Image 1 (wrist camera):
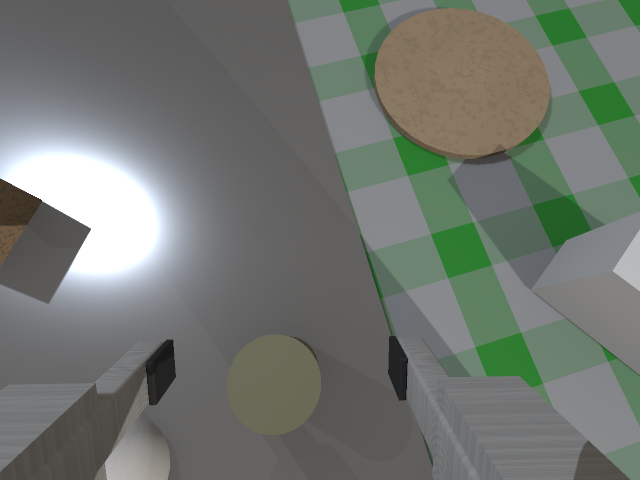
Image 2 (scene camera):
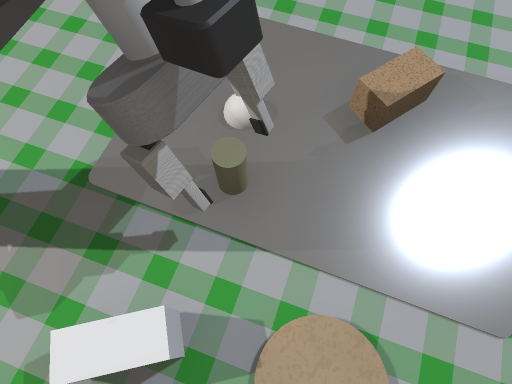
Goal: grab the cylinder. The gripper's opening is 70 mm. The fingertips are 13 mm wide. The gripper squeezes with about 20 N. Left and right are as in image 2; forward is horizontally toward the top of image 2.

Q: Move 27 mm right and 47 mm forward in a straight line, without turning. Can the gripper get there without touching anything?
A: No.
